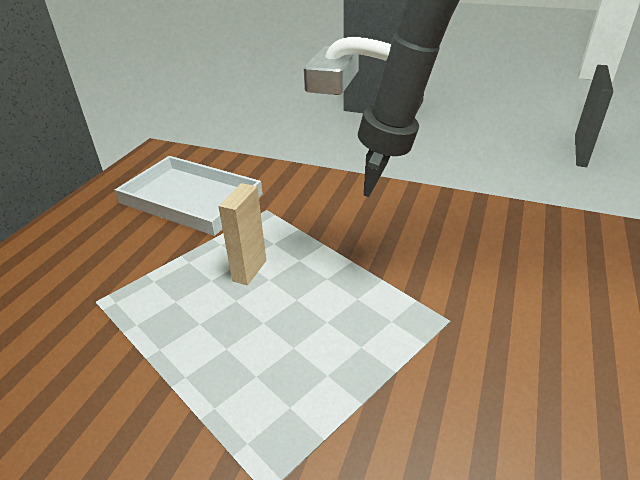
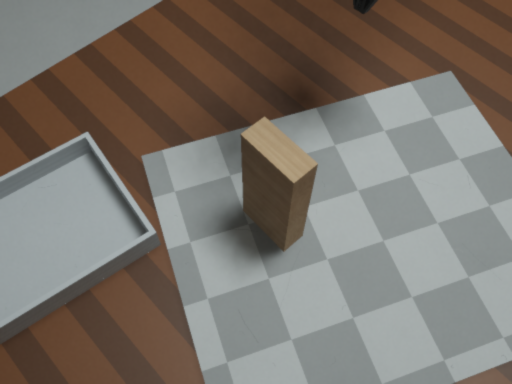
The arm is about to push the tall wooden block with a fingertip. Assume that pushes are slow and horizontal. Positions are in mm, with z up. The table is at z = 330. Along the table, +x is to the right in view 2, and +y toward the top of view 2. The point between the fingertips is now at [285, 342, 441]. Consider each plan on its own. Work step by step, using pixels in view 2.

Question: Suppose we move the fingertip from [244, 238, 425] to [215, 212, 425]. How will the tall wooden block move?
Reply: Center of mass: [275, 190]
Path: [311, 134] to [269, 167]
The push is 95 mm up, and the edge of the base is 11 mm past the center of mass.
Tipping takes table friction over about 0.1, and most tables have more.
Answer: It starts to tip over.

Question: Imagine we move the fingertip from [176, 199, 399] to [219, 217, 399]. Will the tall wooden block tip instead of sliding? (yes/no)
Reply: Center of mass: [275, 190]
Path: [212, 203] to [274, 181]
The push is 69 mm up, and the edge of the base is 12 mm past the center of mass.
Tipping takes table friction over about 0.2, and most tables have more.
Answer: yes
